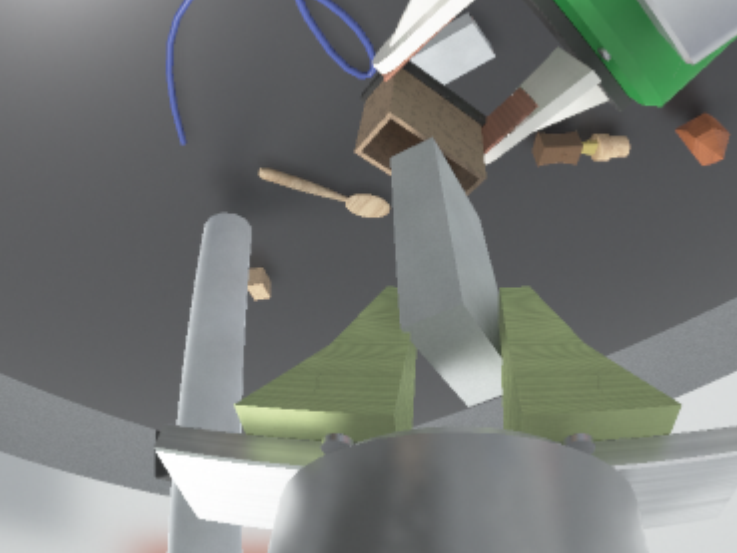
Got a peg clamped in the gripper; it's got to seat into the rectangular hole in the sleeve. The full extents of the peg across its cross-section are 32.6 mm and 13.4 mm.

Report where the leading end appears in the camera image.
(436, 189)

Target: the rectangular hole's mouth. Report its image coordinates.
(421, 165)

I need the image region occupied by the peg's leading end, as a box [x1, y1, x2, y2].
[390, 137, 479, 235]

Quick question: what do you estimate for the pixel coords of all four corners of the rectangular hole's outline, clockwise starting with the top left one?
(390, 118), (479, 179), (448, 207), (360, 151)

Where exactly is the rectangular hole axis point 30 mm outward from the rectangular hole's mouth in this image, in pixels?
(418, 233)

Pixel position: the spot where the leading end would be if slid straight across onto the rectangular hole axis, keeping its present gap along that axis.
(420, 177)

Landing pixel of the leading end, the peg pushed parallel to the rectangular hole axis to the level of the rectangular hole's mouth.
(437, 176)

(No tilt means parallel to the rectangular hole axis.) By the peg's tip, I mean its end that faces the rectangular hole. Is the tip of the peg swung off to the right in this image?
No.

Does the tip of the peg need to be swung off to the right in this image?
Yes.

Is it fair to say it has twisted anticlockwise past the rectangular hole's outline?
No

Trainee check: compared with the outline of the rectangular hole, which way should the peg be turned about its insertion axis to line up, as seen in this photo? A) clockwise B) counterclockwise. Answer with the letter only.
B

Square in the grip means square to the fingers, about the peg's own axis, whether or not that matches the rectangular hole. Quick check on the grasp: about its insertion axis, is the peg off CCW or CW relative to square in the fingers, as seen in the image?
CCW

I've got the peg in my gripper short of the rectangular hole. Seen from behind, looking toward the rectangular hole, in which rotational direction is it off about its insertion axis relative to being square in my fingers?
Counter-clockwise

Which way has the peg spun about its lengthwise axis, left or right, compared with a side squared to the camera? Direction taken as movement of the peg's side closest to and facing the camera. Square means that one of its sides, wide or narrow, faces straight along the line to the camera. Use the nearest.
Left

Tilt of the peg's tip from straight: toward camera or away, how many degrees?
Away, 4°

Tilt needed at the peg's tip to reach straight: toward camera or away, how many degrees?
Toward, 4°

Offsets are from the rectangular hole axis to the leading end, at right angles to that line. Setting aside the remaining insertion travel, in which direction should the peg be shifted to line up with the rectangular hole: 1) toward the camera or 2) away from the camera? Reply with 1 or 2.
1
